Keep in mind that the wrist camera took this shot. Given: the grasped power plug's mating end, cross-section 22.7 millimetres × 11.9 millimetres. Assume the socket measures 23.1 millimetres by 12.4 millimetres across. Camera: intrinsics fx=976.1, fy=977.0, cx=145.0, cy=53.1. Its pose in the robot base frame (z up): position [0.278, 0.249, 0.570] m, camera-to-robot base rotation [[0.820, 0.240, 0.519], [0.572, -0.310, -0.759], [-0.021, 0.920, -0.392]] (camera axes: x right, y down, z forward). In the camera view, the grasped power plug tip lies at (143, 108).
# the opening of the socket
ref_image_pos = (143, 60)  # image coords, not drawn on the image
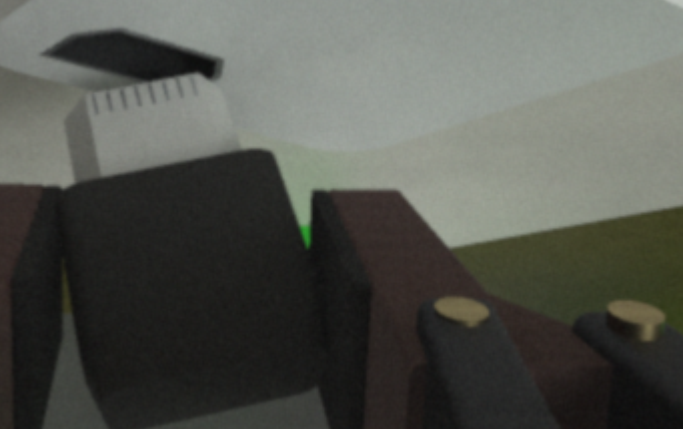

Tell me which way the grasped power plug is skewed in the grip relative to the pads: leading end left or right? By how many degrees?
Left, 13°
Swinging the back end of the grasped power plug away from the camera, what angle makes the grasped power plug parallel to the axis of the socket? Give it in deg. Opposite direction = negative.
18
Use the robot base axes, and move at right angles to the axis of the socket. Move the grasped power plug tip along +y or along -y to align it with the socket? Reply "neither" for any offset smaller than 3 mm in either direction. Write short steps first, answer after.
Move right ≈ -0.2 mm, along [0.83, 0.56, 0.00]
Move farther from the camera ≈ -4.8 mm, along [0.56, -0.83, 0.00]
y: -0.2 × 0.56 + -4.8 × -0.83 = 3.9 mm
Answer: +y
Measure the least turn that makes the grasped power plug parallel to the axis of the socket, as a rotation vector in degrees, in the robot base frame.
[22, 0, 0]
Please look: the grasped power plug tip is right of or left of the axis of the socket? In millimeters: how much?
Right, 0.2 mm
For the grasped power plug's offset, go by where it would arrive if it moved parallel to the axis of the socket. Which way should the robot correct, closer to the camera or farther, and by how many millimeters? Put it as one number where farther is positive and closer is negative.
-4.8 mm
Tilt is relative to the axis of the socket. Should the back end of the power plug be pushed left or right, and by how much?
Left, 13°
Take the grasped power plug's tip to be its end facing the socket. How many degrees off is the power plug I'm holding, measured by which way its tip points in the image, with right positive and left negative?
-13°
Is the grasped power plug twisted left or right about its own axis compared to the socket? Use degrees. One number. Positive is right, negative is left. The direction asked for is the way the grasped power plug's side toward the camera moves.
-36
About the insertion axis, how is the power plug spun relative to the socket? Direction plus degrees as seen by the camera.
CCW 36°
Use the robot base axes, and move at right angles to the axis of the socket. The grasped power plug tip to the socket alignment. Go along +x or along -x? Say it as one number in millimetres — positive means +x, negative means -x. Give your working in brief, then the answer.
Move right ≈ -0.2 mm, along [0.83, 0.56, 0.00]
Move farther from the camera ≈ -4.8 mm, along [0.56, -0.83, 0.00]
x: -0.2 × 0.83 + -4.8 × 0.56 = -2.9 mm
Answer: -2.9
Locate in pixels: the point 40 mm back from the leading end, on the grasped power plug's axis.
(213, 379)
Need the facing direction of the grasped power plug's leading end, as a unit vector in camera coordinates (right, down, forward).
[-0.20, -0.74, 0.65]
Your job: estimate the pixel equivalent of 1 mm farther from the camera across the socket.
2.8
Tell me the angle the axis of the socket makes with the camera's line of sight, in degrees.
67°
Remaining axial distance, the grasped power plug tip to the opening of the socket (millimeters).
5.4 mm
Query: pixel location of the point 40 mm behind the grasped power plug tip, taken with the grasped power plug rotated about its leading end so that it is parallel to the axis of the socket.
(136, 410)
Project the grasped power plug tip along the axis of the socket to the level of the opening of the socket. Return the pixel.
(144, 73)
